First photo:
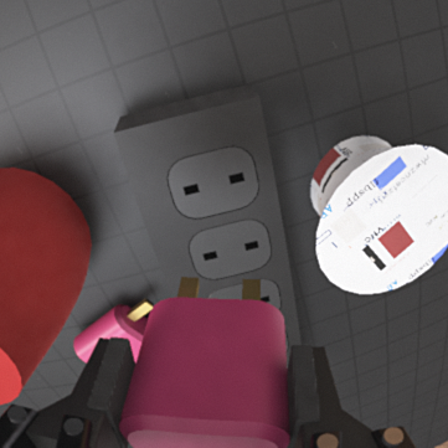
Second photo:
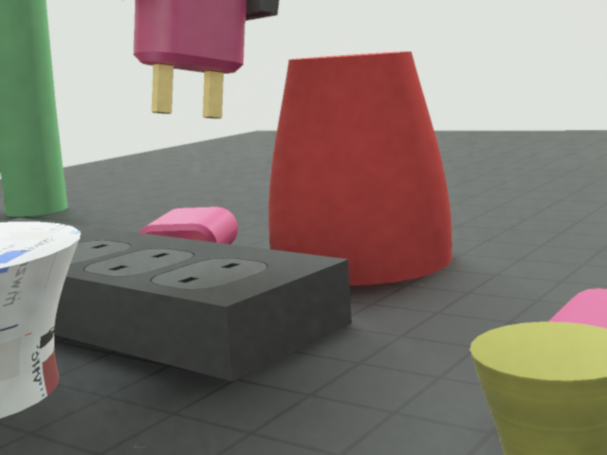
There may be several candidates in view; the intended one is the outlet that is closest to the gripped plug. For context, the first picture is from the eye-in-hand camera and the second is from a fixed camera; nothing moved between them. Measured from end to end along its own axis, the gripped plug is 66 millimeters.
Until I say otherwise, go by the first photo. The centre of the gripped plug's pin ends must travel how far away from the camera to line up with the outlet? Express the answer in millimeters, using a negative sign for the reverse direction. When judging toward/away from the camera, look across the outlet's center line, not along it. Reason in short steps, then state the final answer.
The first photo: tip at (220, 281), outlet at (214, 184)
The second photo: tip at (187, 116), outlet at (209, 272)
Let g be the gap along the axis, d the offset away from the first photo's camera, and s the offset to the right in the first photo
s ≈ -5.2 mm
In the first photo it looks 35.0 mm out along the axis: 0.44 g + 0.9 d + 0.03 s = 35.0
In the second photo it looks 58.7 mm out along the axis: 0.97 g + 0.19 d - 0.16 s = 58.7
Solving: g = 57.5 mm, d = 10.9 mm
=> -10.9
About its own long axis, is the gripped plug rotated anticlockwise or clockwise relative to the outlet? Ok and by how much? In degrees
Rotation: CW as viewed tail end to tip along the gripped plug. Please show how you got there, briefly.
Across its tip, its midline runs from (182, 279) to (260, 282)
Matched to the outlet, that would run from (183, 285) to (259, 276)
So it's rolled about 11° clockwise
=> Clockwise, 11°
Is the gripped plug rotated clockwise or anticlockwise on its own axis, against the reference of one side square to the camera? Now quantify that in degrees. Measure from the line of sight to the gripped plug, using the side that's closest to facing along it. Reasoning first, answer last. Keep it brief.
Across its tip, its midline runs from (182, 279) to (260, 282)
Square to the camera, that would run from (181, 277) to (259, 284)
So it's rolled about 5° anticlockwise
=> Anticlockwise, 5°
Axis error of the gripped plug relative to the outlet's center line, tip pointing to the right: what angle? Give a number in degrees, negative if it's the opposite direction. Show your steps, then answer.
Tip at (220, 281)
50 mm back along its center line: (207, 399)
If it were straight, that would be at (241, 393)
The difference has a component of 34.5 px to the left
At about 3.7 px/mm, that's 34.5 / 3.7 = 9.3 mm
Its tail end leans asin(9.3 / 50) = 11° that way, so its tip points to the right
=> 11
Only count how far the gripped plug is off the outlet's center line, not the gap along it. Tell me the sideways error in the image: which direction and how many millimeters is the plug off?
Left, 5.2 mm
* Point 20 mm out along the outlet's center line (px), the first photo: (218, 204)
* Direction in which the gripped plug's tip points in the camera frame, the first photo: [0.09, -0.41, 0.91]
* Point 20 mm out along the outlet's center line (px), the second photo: (205, 220)
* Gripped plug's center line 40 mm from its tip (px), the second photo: (191, 7)
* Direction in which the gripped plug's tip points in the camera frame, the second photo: [-0.04, 1.00, 0.05]
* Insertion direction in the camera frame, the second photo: [0.07, 0.98, 0.20]
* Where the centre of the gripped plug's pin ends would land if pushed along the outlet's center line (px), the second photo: (201, 266)
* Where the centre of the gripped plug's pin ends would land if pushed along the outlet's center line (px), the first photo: (207, 205)
